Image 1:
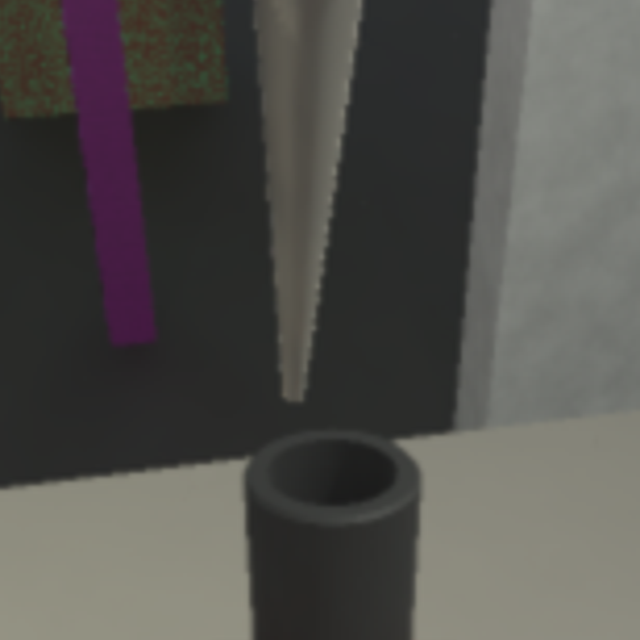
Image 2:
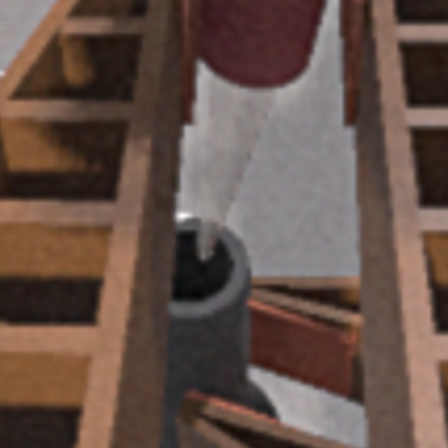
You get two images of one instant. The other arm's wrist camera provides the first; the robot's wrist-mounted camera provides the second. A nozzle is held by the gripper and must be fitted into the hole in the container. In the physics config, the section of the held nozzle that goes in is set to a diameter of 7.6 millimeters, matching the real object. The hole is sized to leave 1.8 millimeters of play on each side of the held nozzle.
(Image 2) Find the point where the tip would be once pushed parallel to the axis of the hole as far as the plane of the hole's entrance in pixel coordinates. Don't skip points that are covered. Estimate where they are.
(206, 294)
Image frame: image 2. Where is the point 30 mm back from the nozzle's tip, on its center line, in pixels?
(243, 85)
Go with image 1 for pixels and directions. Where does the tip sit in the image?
(293, 396)
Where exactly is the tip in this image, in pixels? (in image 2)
(204, 253)
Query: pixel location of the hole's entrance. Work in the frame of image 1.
(332, 471)
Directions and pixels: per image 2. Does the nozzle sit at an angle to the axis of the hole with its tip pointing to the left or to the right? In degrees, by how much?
Left, 9°
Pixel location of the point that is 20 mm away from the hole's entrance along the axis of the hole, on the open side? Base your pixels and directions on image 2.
(184, 165)
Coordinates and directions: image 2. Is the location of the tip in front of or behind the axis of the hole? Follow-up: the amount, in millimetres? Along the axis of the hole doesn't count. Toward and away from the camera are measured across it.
In front, 4.3 mm
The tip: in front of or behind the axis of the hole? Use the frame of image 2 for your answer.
In front
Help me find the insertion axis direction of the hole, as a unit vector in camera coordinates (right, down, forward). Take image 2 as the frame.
[-0.01, 0.76, 0.65]
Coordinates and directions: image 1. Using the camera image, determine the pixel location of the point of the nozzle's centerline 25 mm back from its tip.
(305, 51)
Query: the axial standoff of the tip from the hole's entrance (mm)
8.6 mm
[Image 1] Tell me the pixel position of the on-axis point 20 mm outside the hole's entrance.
(332, 230)
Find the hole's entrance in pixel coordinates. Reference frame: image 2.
(189, 265)
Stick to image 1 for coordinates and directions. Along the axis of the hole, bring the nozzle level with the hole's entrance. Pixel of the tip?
(295, 493)
